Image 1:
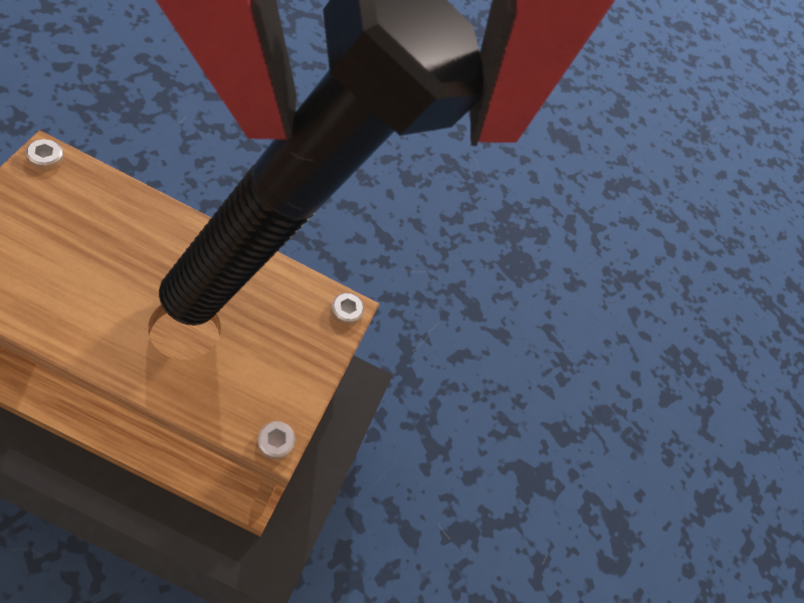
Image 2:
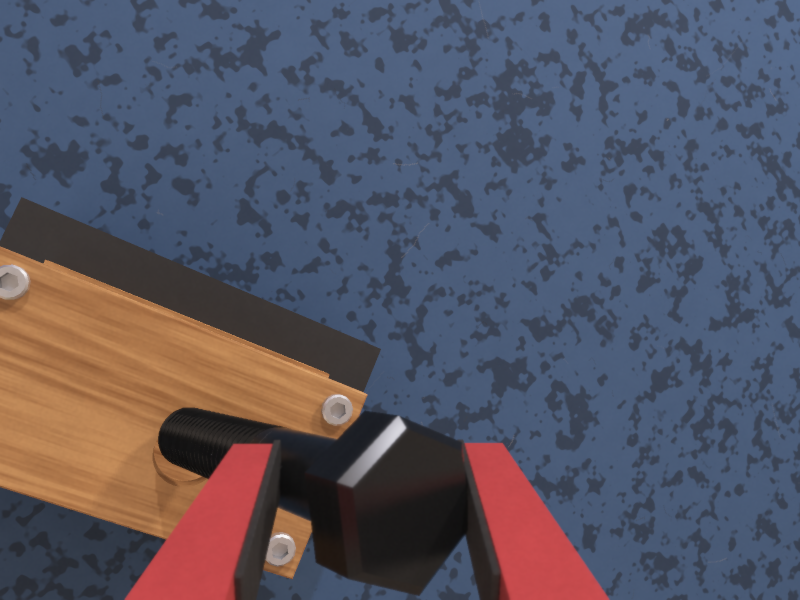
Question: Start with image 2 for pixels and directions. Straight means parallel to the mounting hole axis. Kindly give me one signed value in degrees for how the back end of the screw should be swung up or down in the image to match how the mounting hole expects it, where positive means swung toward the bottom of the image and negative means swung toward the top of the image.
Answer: +2°
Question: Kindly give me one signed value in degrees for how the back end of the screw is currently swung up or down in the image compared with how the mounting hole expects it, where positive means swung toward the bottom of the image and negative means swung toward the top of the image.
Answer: -2°
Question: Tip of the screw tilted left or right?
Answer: Left
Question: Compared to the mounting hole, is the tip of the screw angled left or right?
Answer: Left.
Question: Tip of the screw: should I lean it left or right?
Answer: Right.
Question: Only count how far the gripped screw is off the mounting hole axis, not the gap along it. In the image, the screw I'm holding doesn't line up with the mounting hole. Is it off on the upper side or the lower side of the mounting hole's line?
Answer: upper
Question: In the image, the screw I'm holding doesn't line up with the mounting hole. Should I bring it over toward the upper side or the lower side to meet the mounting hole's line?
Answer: lower
